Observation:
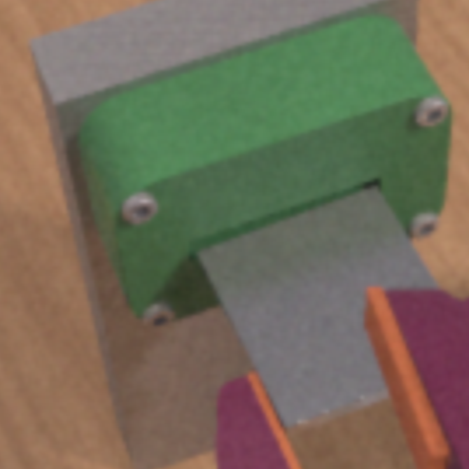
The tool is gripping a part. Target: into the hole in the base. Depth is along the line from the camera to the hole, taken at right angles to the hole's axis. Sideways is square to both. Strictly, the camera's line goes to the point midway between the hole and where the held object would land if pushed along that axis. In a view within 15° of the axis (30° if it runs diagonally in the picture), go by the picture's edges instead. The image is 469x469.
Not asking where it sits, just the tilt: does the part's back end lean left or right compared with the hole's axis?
Right
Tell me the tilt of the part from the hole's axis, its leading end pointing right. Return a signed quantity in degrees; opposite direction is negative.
-2
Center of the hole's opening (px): (285, 218)
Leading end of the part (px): (287, 223)
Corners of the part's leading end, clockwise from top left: (196, 251), (375, 185), (375, 196), (198, 262)
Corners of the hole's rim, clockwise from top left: (190, 243), (378, 179), (378, 195), (192, 257)
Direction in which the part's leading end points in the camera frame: [-0.35, -0.71, 0.61]
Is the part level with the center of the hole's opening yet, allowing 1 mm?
Yes
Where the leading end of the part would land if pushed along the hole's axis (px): (285, 220)
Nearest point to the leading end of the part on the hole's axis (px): (287, 222)
